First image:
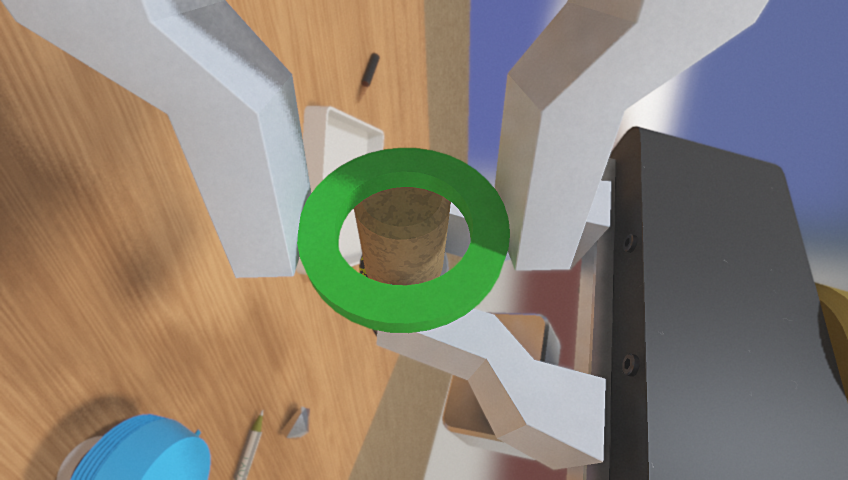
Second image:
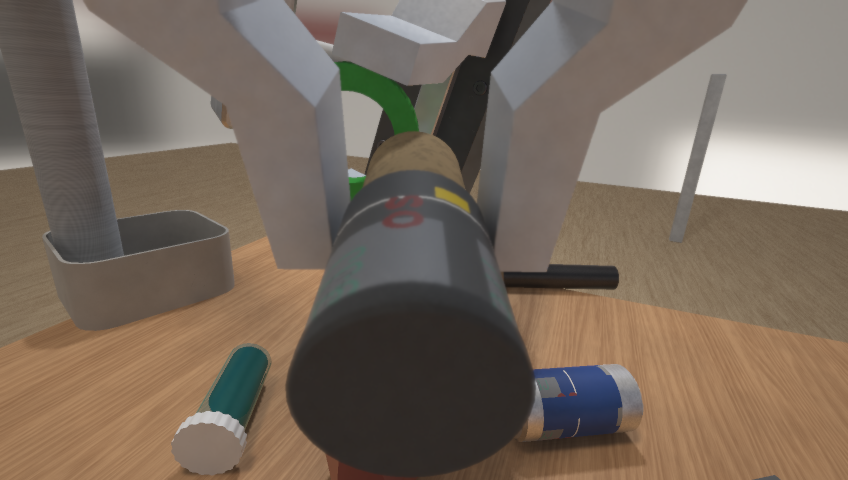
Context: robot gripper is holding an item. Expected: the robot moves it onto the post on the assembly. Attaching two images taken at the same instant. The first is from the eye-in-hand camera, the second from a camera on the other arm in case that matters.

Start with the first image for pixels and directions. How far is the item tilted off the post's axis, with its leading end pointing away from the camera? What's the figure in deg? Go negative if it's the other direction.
0
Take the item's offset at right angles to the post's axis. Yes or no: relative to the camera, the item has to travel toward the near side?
No
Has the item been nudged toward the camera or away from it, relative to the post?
Toward it
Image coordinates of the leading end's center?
(404, 237)
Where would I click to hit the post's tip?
(401, 192)
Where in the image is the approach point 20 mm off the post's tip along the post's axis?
(399, 122)
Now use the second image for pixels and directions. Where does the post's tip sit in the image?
(414, 174)
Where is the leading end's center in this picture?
(348, 139)
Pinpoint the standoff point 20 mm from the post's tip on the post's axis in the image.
(414, 149)
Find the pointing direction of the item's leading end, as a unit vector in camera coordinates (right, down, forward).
[0.02, 0.47, -0.88]
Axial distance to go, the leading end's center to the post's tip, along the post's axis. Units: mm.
9 mm
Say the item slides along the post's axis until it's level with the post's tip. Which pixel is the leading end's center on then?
(343, 150)
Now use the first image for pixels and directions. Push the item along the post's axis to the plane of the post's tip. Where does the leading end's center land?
(405, 262)
